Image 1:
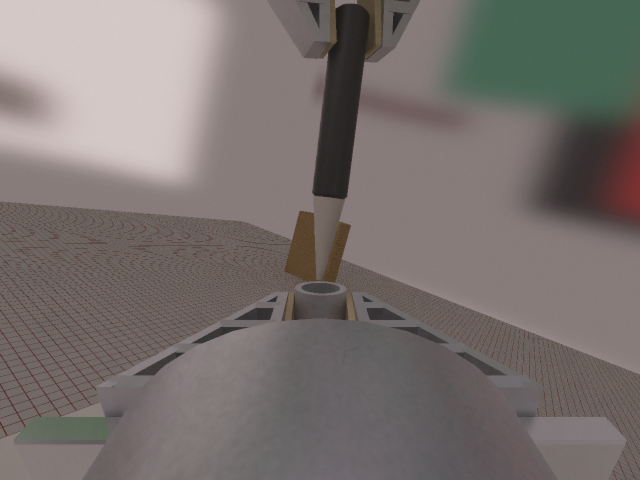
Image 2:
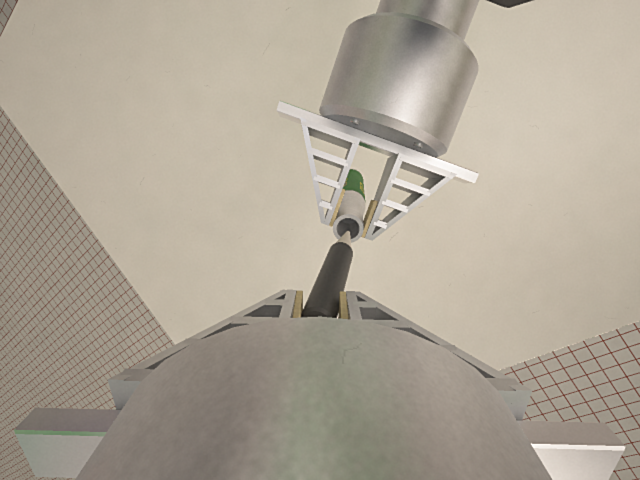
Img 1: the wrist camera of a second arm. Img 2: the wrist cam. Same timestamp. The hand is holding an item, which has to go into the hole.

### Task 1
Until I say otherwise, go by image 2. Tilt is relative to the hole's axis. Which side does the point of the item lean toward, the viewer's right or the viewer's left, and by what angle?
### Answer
The viewer's right, 5°
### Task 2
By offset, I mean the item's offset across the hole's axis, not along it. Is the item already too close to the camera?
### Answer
No
